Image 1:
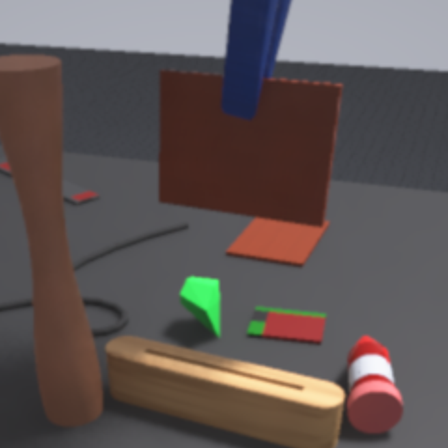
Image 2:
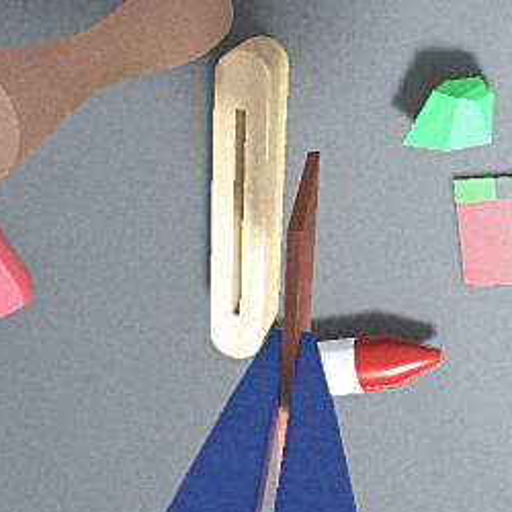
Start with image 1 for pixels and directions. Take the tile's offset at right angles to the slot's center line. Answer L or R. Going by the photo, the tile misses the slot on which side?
R

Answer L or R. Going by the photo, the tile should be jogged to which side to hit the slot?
L

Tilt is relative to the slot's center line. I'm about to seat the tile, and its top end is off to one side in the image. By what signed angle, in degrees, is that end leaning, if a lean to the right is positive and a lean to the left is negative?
2.5°

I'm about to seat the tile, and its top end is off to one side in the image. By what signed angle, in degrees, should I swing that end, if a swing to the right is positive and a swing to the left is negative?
-2.5°

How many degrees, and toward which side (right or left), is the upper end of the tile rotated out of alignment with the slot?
2.5° to the right

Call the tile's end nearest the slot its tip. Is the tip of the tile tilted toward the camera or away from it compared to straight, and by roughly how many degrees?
Toward the camera, 7.1°

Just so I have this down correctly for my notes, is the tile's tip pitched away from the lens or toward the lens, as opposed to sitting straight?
Toward

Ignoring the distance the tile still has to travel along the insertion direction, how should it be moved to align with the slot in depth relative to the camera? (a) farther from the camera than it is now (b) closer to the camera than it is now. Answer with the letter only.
b
